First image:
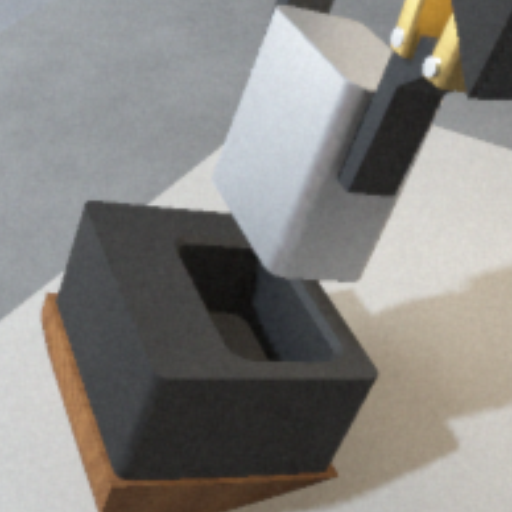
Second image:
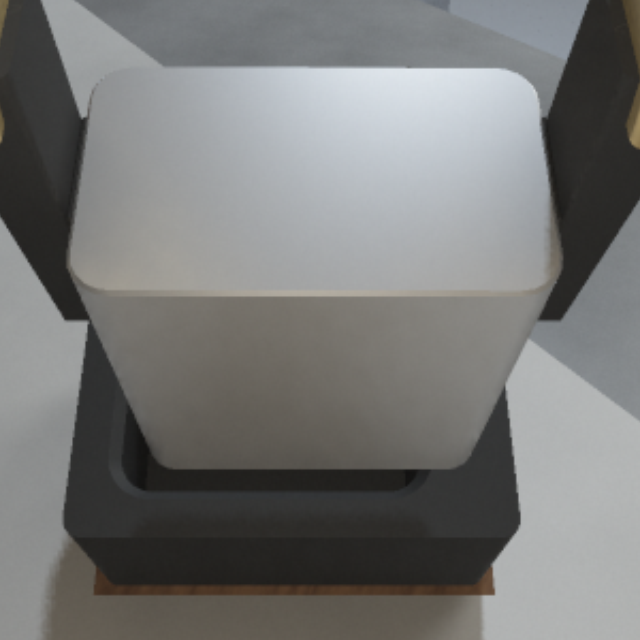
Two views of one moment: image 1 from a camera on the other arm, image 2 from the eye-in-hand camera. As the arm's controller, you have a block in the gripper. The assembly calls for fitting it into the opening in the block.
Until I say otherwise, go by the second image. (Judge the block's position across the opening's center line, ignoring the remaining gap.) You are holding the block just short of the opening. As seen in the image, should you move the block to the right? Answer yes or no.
No
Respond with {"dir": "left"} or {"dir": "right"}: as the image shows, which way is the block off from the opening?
{"dir": "right"}
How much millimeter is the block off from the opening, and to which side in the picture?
7.0 mm to the right
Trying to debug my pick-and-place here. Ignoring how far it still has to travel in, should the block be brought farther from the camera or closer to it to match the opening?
Farther
